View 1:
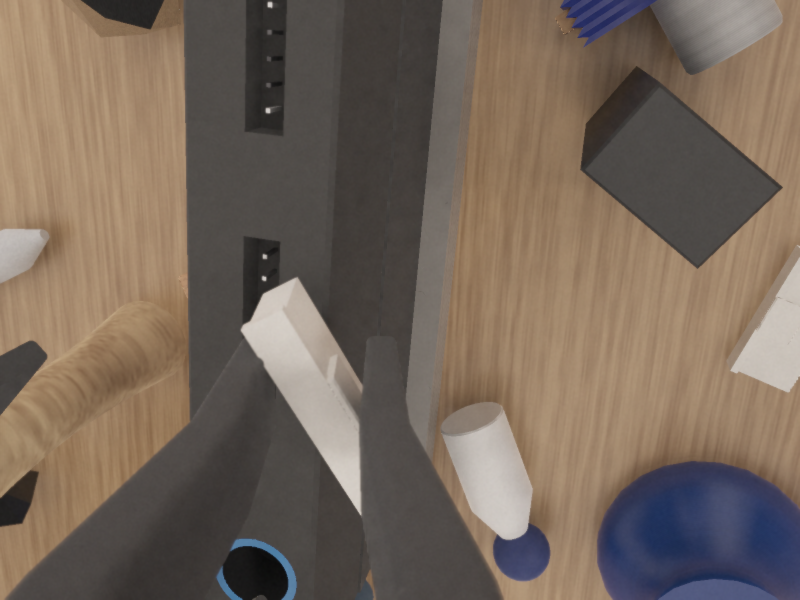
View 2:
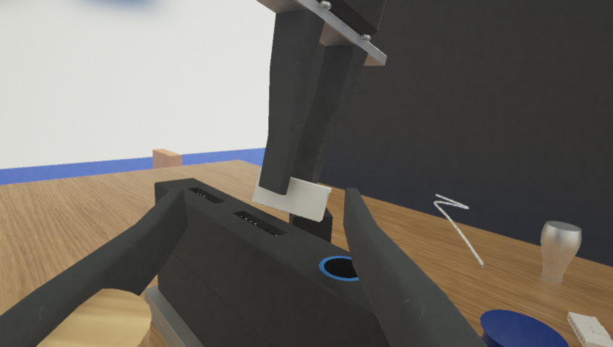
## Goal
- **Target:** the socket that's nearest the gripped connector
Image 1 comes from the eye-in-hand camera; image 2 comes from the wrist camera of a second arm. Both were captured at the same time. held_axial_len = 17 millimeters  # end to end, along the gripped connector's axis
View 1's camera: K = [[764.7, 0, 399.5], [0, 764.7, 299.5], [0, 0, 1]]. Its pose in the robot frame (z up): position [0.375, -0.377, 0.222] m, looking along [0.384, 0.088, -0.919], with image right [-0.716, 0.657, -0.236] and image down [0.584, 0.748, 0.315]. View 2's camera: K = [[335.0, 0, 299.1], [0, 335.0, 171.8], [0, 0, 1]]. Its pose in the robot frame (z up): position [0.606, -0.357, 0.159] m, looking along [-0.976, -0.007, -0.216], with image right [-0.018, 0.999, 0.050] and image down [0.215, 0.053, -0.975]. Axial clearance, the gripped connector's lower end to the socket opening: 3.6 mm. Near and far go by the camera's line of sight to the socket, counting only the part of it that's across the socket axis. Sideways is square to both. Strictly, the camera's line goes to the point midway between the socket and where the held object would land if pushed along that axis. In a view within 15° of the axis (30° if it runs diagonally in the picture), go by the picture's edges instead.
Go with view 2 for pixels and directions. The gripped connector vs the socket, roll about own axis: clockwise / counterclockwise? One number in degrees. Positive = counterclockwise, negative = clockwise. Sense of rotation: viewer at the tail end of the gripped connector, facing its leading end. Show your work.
Across its leading end, its midline runs from [254, 201] to [320, 221]
Matched to the socket, that would run from [265, 201] to [311, 222]
So it's rolled about 32° counterclockwise
Final answer: 32
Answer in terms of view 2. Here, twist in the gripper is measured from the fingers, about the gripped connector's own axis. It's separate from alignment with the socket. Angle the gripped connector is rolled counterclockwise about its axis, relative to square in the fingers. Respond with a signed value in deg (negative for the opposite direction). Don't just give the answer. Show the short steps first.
Across its leading end, its midline runs from [254, 201] to [320, 221]
Square in the fingers, that would run from [263, 200] to [313, 222]
So it's rolled about 27° counterclockwise
Final answer: 27
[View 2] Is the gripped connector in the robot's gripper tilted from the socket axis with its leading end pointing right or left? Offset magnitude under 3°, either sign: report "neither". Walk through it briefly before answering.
Leading end at [286, 211]
10 mm back along its center line: [291, 192]
If it were straight, that would be at [287, 192]
The difference has a component of 4.0 px right
At about 1.98 px/mm, that's 4.0 / 1.98 = 2.0 mm
Its tail end leans asin(2.0 / 10) = 12° that way, so its leading end points left
Final answer: Left
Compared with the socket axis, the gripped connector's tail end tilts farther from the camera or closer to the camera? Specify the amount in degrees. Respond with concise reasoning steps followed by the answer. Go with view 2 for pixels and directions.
Leading end at [286, 211]
10 mm back along its center line: [291, 192]
If it were straight, that would be at [287, 192]
The difference has a component of 0.7 px farther from the camera
At about 0.55 px/mm, that's 0.7 / 0.55 = 1.3 mm
Its tail end leans asin(1.3 / 10) = 7° that way, so its leading end points closer to the camera
Final answer: Farther, 7°
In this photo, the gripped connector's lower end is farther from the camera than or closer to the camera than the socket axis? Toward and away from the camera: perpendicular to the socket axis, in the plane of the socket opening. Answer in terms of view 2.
Farther
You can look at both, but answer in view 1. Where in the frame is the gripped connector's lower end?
[332, 370]
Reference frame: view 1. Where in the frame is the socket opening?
[259, 334]
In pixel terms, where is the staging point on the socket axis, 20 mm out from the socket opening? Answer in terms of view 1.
[210, 378]
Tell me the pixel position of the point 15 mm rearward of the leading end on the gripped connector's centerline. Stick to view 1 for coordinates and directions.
[325, 412]
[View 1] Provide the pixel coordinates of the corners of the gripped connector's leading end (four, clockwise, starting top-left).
[263, 293], [297, 276], [396, 441], [364, 455]
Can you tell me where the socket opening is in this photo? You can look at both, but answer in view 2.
[258, 222]
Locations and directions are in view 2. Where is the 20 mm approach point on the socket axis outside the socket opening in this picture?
[259, 182]
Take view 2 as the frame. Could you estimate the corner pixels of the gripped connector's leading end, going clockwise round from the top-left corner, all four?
[251, 201], [256, 200], [322, 220], [319, 222]
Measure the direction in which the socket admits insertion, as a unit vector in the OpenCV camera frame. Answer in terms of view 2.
[-0.05, 0.98, 0.22]
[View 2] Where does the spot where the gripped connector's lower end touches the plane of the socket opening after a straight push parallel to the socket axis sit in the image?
[286, 217]
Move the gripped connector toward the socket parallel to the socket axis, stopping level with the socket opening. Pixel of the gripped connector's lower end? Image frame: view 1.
[338, 362]
